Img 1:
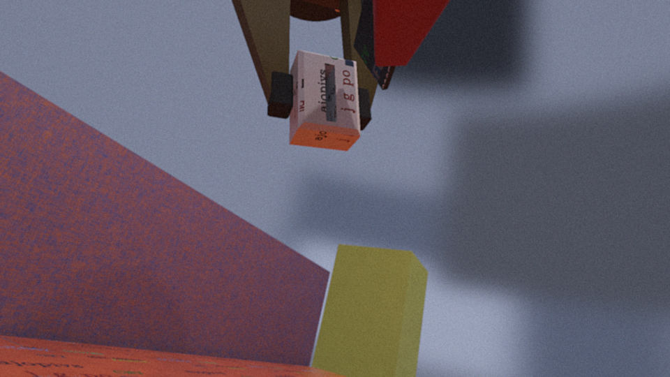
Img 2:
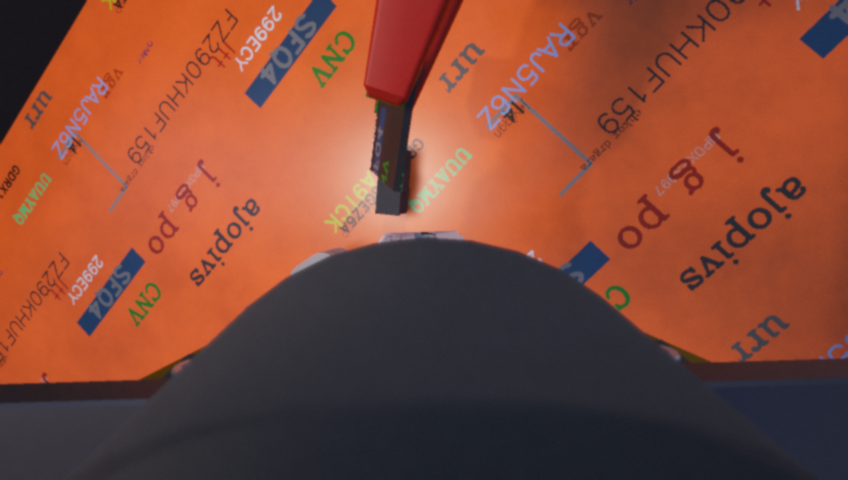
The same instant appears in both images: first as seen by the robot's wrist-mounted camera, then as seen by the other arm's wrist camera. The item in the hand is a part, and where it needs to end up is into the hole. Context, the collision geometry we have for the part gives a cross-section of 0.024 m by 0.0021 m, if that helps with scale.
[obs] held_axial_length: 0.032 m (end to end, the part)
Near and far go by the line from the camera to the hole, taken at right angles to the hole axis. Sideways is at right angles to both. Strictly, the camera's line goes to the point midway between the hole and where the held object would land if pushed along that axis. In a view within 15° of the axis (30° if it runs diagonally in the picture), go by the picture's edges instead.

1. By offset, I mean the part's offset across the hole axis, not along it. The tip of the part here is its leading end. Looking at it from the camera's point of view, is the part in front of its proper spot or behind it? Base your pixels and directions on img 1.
behind
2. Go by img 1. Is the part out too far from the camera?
Yes
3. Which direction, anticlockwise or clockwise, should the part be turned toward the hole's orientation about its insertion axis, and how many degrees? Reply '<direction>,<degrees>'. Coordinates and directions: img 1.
clockwise,20
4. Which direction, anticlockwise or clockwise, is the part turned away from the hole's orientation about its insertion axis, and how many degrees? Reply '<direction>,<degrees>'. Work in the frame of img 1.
anticlockwise,20
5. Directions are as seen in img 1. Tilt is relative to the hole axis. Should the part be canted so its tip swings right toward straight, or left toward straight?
Left
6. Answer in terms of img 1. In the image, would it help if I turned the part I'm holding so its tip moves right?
No
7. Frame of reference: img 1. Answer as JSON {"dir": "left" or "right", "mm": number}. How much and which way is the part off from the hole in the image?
{"dir": "right", "mm": 7}
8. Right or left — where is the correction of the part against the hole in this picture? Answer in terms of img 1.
Left
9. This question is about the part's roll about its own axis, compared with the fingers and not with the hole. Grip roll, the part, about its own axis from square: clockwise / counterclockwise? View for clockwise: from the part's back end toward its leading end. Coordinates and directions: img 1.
counterclockwise
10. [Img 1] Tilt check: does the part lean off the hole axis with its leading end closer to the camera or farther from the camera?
closer
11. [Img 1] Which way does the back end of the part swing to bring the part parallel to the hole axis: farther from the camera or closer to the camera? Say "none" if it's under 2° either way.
closer
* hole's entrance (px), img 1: [330, 92]
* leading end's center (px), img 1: [369, 67]
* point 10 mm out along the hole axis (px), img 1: [339, 77]
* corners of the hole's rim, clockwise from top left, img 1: [324, 63], [334, 65], [336, 122], [326, 120]
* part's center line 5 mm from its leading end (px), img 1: [372, 56]
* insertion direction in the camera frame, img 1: [-0.33, 0.31, 0.89]
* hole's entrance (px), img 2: [422, 236]
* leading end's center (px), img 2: [384, 180]
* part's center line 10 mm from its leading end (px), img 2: [388, 143]
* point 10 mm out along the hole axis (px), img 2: [420, 200]
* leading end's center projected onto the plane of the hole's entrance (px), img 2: [386, 238]
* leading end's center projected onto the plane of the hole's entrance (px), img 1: [353, 90]
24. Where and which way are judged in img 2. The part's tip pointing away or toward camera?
away
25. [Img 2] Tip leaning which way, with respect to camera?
Away from the camera.
